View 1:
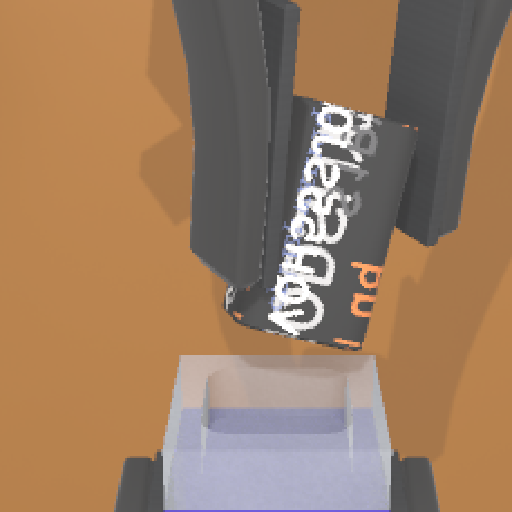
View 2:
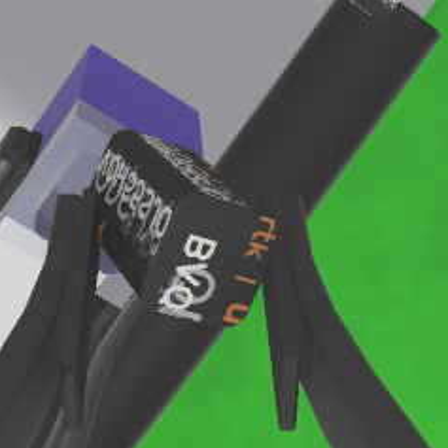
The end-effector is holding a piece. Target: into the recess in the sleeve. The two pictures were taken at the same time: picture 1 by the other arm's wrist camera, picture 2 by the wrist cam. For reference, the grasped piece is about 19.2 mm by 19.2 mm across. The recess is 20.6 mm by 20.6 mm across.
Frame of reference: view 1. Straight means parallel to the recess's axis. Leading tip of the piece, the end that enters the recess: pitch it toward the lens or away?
Away
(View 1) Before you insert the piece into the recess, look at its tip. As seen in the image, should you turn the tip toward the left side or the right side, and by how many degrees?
The right side, 14 degrees
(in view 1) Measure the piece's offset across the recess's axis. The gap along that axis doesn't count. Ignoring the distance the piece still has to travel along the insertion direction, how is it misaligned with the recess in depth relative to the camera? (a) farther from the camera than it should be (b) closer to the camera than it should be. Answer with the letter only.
a
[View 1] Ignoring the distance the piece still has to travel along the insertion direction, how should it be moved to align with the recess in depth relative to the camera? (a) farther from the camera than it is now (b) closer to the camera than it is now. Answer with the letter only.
b
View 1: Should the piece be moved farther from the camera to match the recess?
No
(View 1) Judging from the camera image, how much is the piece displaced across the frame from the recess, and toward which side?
1.7 mm toward the right
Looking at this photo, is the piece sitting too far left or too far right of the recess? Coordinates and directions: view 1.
It's sitting too far right.
